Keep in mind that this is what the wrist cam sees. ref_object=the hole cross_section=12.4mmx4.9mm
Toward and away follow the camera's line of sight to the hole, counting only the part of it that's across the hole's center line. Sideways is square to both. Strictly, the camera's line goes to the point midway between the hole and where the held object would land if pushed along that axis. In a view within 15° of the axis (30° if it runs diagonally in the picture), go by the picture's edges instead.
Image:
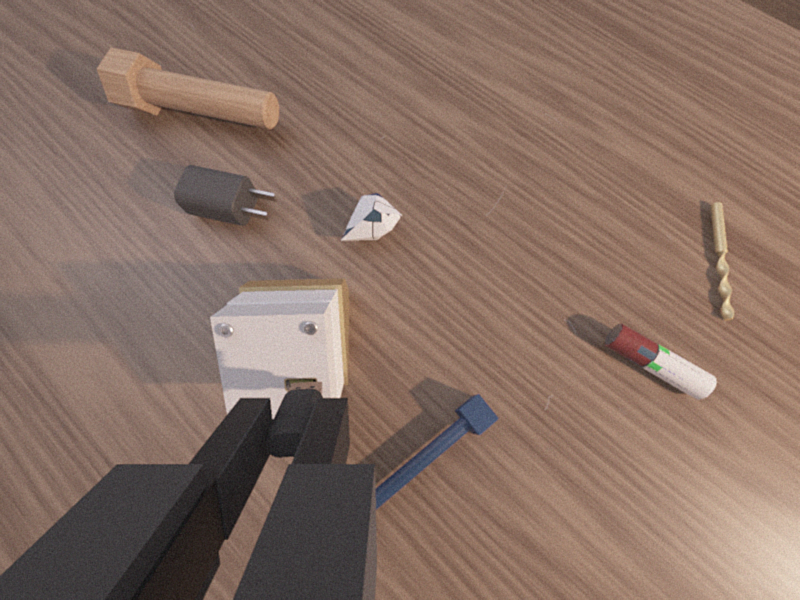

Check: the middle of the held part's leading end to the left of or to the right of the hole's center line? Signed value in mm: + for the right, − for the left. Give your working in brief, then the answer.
Tip at (307, 387), hole at (301, 384)
Gap along the axis ≈ 2.6 mm
Pushed straight in, it lands at (308, 384)
Its miss has a component of 6.9 px to the right
Scale that way ≈ 2.45 px/mm
Offset = 6.9 / 2.45 = 2.8 mm
Answer: 2.8
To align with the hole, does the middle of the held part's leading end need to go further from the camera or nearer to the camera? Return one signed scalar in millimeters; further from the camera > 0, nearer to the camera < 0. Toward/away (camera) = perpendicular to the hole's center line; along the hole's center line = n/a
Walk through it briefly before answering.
Tip at (307, 387), hole at (301, 384)
Gap along the axis ≈ 2.6 mm
Pushed straight in, it lands at (308, 384)
Its miss has a component of 3.2 px nearer to the camera
Scale that way ≈ 2.16 px/mm
Offset = 3.2 / 2.16 = 1.5 mm
Answer: 1.5
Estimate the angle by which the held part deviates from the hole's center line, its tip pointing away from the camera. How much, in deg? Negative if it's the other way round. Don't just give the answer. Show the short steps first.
If it were straight, the held part would be seen about 32° from end-on
It's seen about 23° from end-on
Its back end leans 32 - 23 = 9° nearer to the camera, so its tip points further from the camera
Answer: 9
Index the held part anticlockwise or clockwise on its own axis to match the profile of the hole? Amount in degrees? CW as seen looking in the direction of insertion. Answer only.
1° anticlockwise
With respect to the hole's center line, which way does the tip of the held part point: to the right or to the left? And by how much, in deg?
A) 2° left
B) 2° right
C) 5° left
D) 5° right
A
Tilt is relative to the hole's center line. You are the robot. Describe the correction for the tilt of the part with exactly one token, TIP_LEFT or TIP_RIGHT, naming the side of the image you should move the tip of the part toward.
TIP_RIGHT
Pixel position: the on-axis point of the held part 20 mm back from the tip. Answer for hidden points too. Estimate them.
(300, 409)
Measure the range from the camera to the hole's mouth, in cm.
16.2 cm
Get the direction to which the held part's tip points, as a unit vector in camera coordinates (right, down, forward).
[-0.12, -0.15, 0.98]
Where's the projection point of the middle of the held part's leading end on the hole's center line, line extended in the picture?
(299, 387)
